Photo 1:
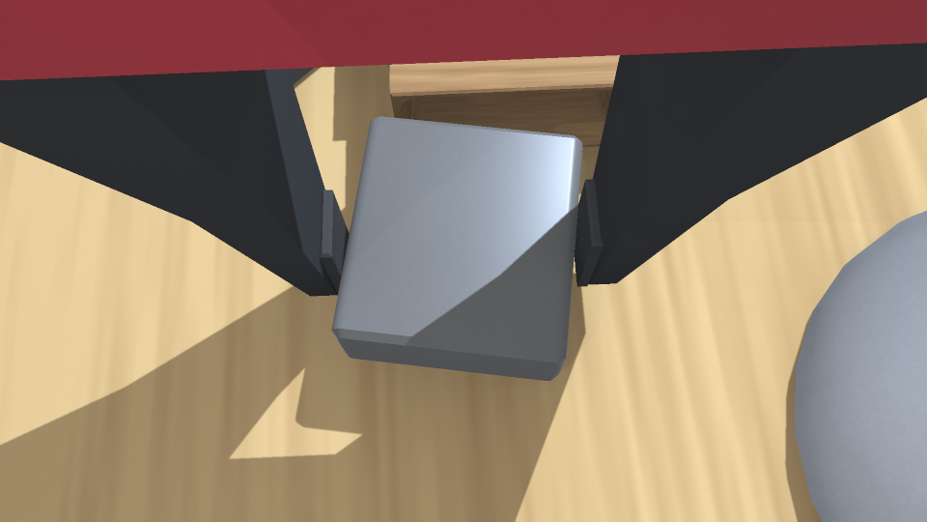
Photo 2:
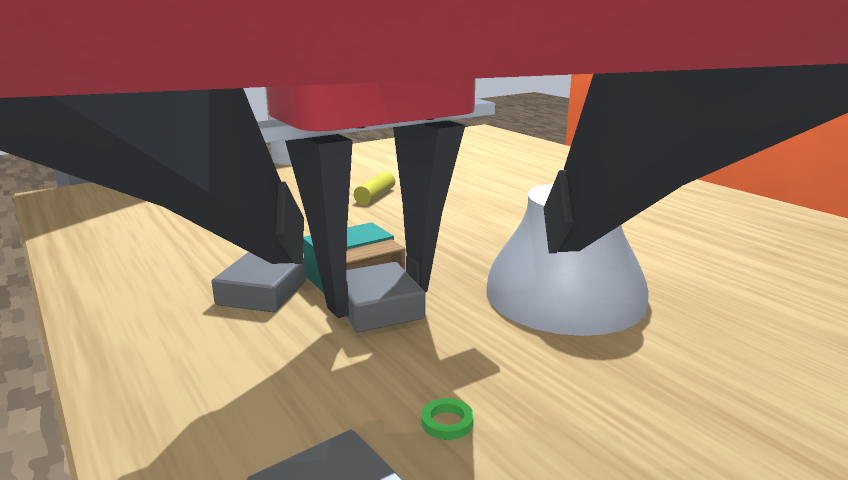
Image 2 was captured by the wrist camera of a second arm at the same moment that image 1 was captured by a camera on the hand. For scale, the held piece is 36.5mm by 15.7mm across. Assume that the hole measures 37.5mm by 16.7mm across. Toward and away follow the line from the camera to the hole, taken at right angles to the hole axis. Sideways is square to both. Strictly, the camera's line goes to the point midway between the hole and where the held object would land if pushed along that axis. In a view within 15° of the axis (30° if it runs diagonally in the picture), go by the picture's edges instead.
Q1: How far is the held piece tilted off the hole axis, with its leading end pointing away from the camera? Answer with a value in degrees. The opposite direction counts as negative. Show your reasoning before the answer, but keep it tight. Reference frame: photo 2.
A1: Leading end at (365, 279)
30 mm back along its center line: (384, 304)
If it were straight, that would be at (393, 301)
The difference has a component of 4.9 px closer to the camera
At about 1.57 px/mm, that's 4.9 / 1.57 = 3.1 mm
Its back end leans asin(3.1 / 30) = 6° that way, so its leading end points farther from the camera
=> 6
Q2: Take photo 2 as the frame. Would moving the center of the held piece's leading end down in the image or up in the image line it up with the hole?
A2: Up
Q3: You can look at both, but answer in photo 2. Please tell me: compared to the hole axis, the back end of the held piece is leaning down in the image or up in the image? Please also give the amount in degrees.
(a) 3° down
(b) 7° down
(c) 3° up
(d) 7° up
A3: b
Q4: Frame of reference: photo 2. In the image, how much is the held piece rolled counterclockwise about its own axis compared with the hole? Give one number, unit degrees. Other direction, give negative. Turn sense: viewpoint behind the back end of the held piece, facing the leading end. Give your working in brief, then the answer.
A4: Across its leading end, its midline runs from (334, 284) to (395, 273)
Matched to the hole, that would run from (334, 284) to (395, 273)
So it's rolled about 0°
=> 0
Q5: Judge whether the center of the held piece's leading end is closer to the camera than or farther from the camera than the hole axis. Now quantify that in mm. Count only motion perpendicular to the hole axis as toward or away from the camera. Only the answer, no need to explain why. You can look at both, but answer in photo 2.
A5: Closer, 4.9 mm
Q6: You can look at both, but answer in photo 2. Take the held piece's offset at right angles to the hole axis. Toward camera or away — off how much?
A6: 4.9 mm toward the camera.
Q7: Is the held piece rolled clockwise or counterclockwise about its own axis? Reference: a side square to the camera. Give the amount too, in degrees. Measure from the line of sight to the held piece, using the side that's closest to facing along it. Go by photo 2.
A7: Clockwise, 32°
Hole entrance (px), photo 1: (512, 122)
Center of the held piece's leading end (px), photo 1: (476, 144)
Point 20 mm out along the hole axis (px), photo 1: (519, 224)
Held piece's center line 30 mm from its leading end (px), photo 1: (455, 305)
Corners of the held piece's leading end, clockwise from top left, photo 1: (377, 116), (576, 135), (568, 171), (385, 153)
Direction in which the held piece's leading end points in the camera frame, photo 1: [0.12, -0.93, 0.35]
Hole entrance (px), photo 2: (372, 274)
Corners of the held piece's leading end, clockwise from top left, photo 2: (333, 273), (395, 262), (395, 284), (335, 296)
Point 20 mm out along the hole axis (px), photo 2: (391, 287)
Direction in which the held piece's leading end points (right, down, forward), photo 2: [-0.40, -0.34, 0.85]
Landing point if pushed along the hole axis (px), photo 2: (361, 276)
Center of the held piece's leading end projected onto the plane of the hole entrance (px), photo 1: (475, 123)
